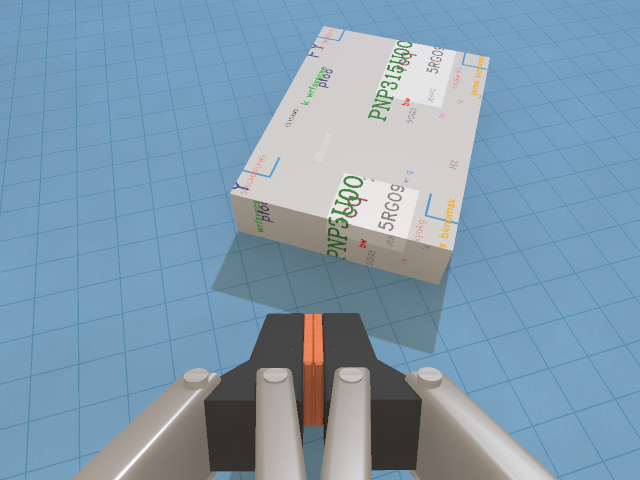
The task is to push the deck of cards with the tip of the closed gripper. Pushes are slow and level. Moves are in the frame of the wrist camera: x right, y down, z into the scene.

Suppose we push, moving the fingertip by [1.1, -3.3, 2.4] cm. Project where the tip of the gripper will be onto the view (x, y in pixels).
[349, 216]

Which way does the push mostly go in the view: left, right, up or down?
up

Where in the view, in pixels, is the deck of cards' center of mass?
[373, 137]

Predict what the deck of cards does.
It slides along with almost no turn.
